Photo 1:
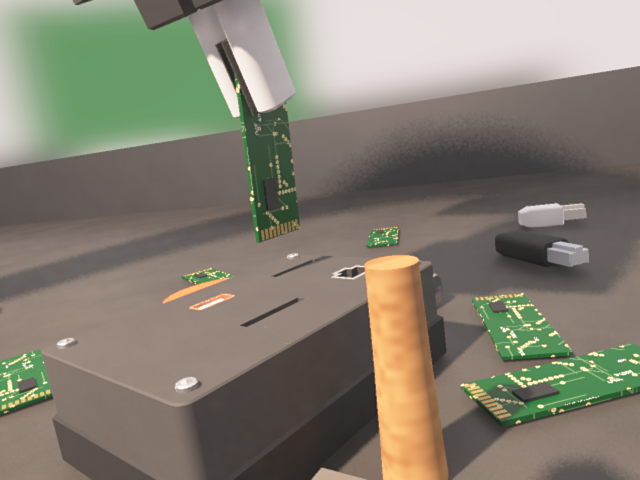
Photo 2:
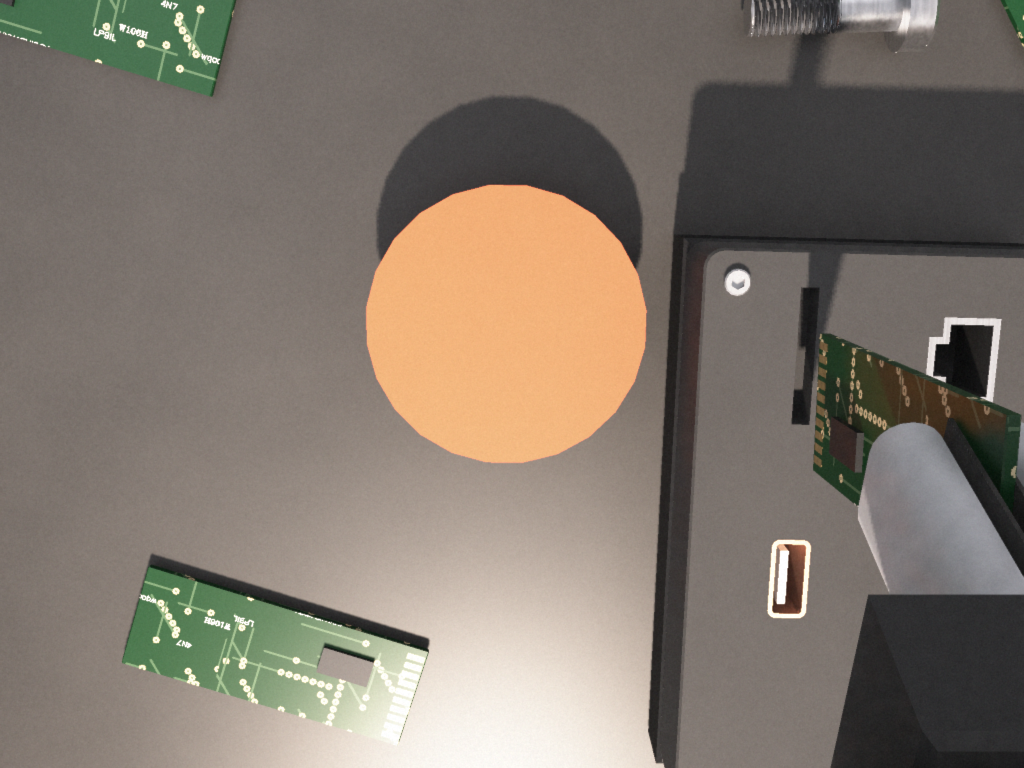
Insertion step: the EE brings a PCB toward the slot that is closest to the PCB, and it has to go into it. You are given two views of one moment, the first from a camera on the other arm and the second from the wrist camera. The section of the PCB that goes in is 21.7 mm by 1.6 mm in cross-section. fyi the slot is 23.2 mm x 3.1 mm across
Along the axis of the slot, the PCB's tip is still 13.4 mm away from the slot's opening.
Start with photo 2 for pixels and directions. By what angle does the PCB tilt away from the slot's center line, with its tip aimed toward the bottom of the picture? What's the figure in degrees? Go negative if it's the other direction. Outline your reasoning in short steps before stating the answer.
Tip at [821, 402]
20 mm back along its center line: [867, 431]
If it were straight, that would be at [860, 430]
The difference has a component of 0.8 px toward the bottom of the picture
At about 7.07 px/mm, that's 0.8 / 7.07 = 0.1 mm
Its rear end leans asin(0.1 / 20) = 0° that way
Answer: 0

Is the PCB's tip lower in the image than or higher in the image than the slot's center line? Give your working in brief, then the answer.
Tip at [821, 402], slot at [805, 356]
Gap along the axis ≈ 13.4 mm
Pushed straight in, it lands at [799, 386]
Its miss has a component of 29.7 px toward the bottom of the picture
Scale that way ≈ 5.9 px/mm
Offset = 29.7 / 5.9 = 5.0 mm
Answer: Lower

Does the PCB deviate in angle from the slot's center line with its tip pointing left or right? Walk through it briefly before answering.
Tip at [821, 402]
20 mm back along its center line: [867, 431]
If it were straight, that would be at [860, 430]
The difference has a component of 7.8 px right
At about 7.22 px/mm, that's 7.8 / 7.22 = 1.1 mm
Its rear end leans asin(1.1 / 20) = 3° that way, so its tip points left
Answer: Left

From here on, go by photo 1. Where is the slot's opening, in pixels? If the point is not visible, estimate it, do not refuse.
[295, 267]

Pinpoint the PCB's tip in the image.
[279, 235]

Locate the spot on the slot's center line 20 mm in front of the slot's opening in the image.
[287, 214]

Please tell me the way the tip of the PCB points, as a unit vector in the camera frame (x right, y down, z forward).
[0.10, 0.97, 0.23]

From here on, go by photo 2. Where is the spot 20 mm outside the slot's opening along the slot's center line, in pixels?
[839, 377]

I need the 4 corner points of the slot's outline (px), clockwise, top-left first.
[801, 287], [819, 287], [809, 424], [791, 424]

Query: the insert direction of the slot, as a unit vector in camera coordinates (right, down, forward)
[0.00, -0.18, 0.98]

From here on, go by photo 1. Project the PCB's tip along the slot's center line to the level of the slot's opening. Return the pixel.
[284, 271]

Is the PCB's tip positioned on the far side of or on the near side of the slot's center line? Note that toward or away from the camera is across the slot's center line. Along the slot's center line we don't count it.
Near side

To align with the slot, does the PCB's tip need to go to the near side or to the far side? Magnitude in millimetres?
3.1 mm to the far side
